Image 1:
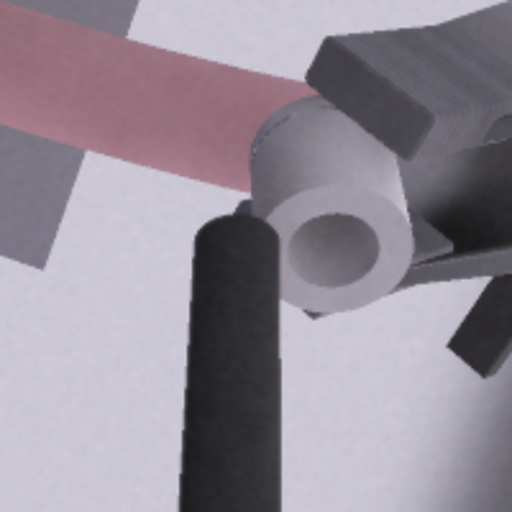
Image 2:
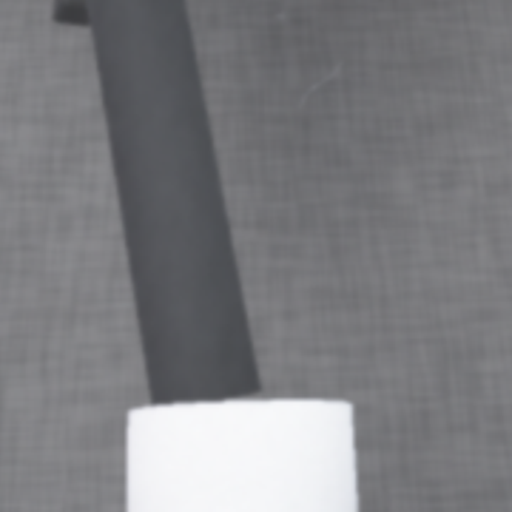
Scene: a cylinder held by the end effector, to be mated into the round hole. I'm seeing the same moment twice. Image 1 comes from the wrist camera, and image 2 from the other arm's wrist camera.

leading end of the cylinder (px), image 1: (236, 245)
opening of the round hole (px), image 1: (333, 251)
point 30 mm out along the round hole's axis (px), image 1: (353, 405)
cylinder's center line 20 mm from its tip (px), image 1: (233, 363)
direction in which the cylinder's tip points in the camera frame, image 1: [0.11, -0.74, 0.67]
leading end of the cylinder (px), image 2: (207, 403)
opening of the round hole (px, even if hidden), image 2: (239, 409)
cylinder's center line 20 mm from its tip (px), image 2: (171, 201)
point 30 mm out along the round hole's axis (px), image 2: (231, 84)
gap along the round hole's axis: 1.1 mm
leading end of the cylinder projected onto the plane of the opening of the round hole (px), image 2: (208, 416)
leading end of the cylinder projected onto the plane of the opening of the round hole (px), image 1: (236, 240)
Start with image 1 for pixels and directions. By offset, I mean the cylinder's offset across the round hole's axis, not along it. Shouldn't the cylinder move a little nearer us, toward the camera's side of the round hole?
No
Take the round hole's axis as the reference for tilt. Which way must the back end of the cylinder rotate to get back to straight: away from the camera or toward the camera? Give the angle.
Toward the camera, 9.8°
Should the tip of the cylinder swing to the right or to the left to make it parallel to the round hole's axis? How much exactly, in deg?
3.2° left
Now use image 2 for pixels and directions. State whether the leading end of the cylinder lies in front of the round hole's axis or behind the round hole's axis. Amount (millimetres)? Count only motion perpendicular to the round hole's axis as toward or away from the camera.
12.1 mm behind
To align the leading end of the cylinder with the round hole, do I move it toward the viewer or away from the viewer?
toward
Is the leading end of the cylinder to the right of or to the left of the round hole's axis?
left
